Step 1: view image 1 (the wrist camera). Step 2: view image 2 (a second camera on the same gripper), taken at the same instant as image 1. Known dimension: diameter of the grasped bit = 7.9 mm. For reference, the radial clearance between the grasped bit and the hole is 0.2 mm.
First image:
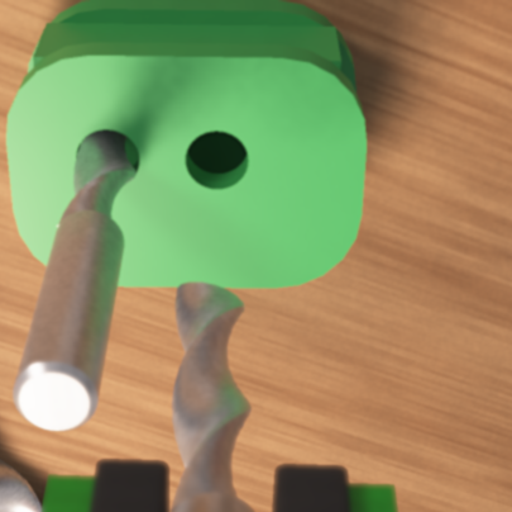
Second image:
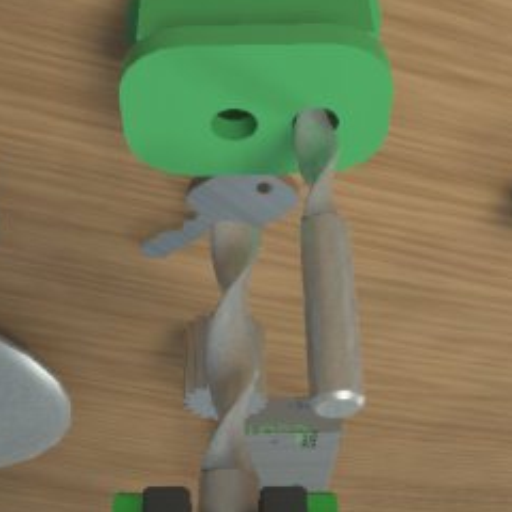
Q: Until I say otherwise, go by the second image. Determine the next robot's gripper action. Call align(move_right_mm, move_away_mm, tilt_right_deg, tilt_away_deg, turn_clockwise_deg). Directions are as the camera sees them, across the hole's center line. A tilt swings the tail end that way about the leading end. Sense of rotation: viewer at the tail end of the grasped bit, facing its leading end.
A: align(-0.2, 5.2, 2, -1, 0)
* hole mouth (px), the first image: (216, 160)
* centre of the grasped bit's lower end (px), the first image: (210, 297)
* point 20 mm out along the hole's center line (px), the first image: (213, 233)
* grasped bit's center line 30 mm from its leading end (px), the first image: (212, 457)
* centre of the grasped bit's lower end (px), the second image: (236, 229)
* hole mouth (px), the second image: (234, 125)
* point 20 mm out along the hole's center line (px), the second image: (235, 218)
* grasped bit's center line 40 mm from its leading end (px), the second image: (229, 478)
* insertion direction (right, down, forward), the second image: [0.00, -0.72, 0.69]
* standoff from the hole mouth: 25.8 mm
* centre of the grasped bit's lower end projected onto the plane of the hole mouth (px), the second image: (235, 104)
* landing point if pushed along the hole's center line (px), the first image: (215, 196)
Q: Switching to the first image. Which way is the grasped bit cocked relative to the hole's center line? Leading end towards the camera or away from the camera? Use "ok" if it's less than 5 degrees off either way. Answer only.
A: ok
